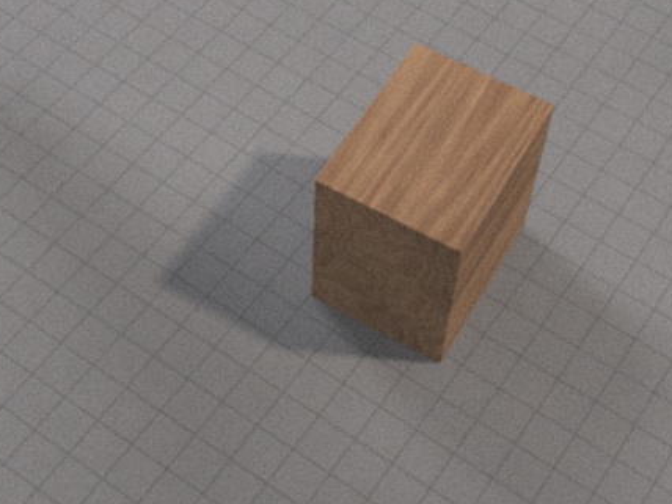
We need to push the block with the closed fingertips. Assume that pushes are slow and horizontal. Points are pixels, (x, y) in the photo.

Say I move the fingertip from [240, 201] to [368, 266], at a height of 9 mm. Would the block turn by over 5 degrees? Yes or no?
Yes
